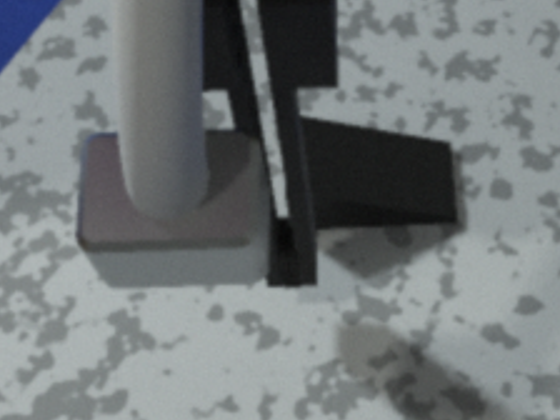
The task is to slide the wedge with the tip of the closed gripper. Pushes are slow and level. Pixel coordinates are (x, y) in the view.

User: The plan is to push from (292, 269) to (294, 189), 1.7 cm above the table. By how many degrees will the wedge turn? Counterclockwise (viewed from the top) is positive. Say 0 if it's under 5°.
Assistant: -15
